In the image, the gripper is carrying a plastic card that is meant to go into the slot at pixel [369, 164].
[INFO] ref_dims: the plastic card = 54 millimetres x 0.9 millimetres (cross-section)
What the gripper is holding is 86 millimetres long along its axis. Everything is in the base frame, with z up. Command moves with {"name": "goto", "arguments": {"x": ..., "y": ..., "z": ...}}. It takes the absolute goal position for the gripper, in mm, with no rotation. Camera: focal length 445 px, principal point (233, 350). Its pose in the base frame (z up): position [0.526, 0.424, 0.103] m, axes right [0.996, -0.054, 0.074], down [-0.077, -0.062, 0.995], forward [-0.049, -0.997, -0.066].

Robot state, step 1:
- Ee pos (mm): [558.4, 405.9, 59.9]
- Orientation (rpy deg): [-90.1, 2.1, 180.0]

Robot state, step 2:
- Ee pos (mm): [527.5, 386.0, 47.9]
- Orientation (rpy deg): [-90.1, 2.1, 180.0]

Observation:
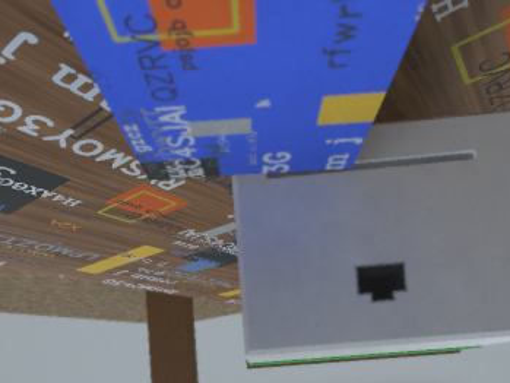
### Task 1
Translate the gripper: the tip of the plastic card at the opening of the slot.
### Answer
{"name": "goto", "arguments": {"x": 559.8, "y": 383.6, "z": 47.7}}
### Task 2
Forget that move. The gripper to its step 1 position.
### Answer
{"name": "goto", "arguments": {"x": 558.4, "y": 405.9, "z": 59.9}}
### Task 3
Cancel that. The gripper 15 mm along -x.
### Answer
{"name": "goto", "arguments": {"x": 512.5, "y": 386.0, "z": 47.9}}
